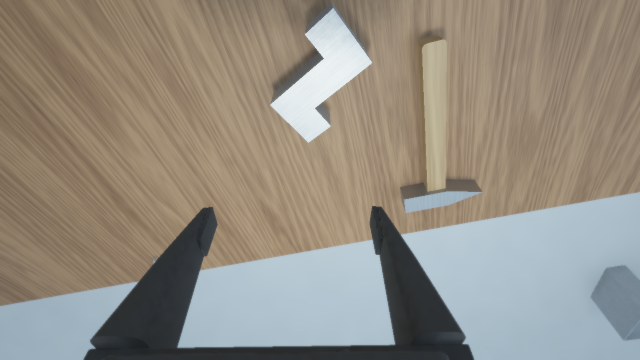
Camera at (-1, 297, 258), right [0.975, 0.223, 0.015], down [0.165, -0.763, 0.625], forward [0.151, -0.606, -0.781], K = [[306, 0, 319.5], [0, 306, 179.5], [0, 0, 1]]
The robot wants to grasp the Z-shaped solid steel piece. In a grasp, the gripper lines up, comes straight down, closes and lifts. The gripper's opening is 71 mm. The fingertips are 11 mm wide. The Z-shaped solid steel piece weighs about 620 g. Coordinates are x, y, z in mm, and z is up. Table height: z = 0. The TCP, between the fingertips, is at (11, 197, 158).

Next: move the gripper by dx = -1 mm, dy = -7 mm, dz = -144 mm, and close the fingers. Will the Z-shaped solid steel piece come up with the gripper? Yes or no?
Yes
